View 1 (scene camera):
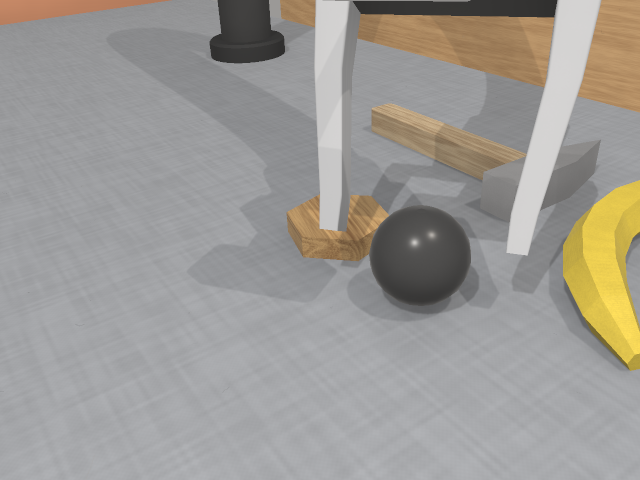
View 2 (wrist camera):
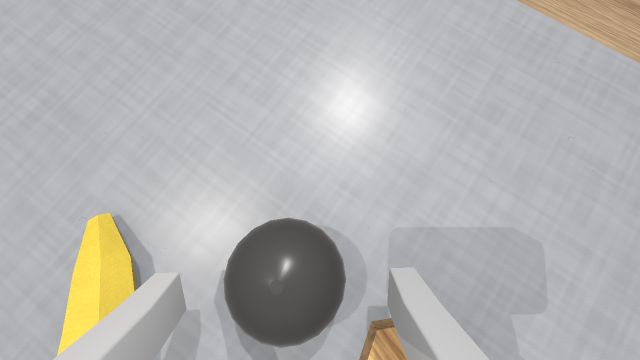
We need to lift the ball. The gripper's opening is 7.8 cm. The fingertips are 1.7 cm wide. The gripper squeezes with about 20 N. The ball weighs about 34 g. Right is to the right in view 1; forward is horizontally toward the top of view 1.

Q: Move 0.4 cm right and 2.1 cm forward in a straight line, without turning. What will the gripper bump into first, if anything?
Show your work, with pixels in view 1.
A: Path of the gripper's tip: (420, 241) to (423, 219)
Height above the table: 2.9 cm to 2.9 cm
Nothing is in the way.
Answer: Nothing
